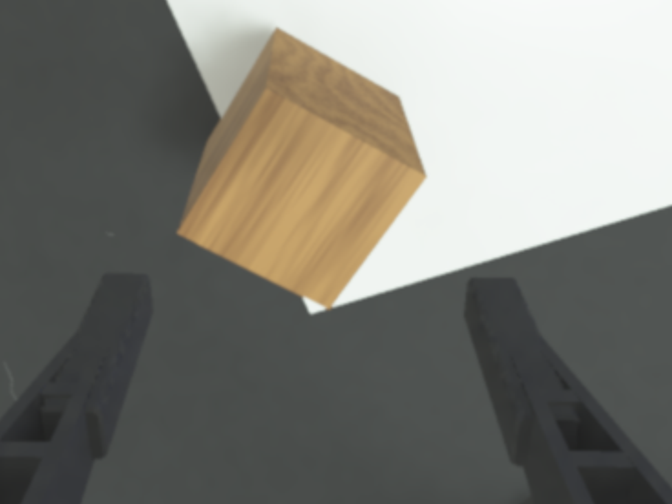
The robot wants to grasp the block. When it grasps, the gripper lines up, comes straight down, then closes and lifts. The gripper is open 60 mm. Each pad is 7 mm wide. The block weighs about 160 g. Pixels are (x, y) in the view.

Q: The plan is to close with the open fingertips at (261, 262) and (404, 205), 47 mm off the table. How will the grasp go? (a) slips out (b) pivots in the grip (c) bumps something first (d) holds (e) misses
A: a
